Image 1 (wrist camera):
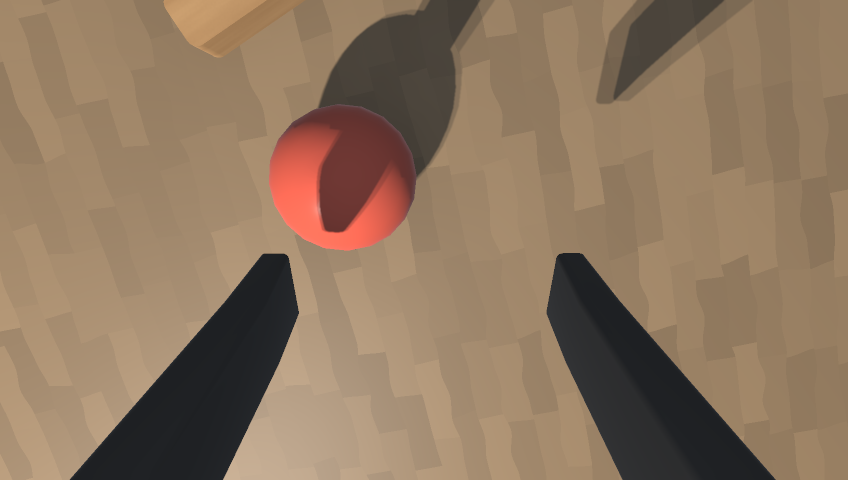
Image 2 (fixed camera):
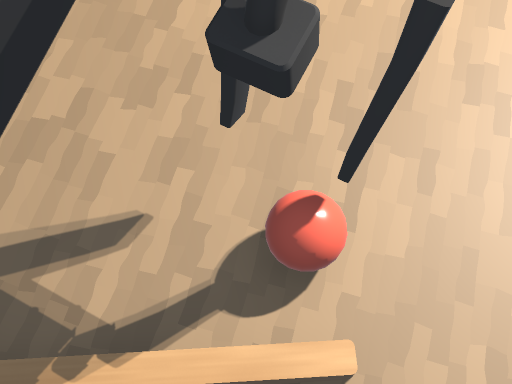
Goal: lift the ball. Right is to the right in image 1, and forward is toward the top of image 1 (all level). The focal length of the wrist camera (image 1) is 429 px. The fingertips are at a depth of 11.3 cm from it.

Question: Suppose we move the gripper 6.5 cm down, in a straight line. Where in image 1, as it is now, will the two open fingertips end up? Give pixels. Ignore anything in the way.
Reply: [340, 241] and [504, 241]

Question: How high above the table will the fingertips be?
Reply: 0.3 cm

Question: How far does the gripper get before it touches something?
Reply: About 3.1 cm
